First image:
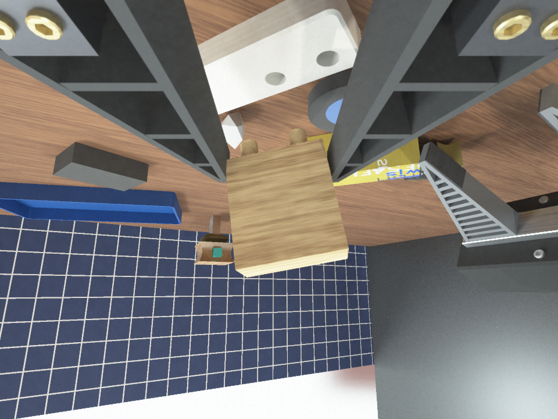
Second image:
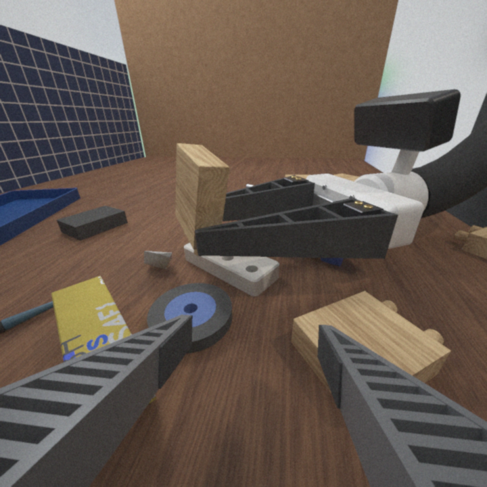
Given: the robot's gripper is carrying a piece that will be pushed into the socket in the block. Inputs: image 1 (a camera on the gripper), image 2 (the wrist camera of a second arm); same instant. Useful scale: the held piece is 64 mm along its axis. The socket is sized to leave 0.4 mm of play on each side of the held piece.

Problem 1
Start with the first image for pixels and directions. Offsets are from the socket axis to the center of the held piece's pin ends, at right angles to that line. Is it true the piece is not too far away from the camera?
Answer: No

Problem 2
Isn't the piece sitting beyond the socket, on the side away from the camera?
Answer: Yes

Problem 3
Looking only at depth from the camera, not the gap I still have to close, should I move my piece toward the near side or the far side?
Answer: Toward the near side.

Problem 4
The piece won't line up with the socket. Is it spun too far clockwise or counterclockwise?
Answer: It's spun 22° too far clockwise.

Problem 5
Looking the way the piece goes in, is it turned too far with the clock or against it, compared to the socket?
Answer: With it

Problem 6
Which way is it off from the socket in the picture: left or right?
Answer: Left

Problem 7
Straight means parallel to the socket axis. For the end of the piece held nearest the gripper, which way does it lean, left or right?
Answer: right

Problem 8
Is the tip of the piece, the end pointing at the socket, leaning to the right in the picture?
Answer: No

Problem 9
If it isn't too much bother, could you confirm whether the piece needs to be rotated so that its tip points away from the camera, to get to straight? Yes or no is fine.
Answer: No

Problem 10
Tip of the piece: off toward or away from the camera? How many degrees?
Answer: Away, 8°

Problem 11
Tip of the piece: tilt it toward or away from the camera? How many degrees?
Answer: Toward, 8°

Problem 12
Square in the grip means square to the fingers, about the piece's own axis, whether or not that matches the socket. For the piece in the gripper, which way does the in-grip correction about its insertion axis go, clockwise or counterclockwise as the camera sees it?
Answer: clockwise

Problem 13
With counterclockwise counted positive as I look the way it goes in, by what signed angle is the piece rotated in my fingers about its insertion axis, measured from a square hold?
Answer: 10°
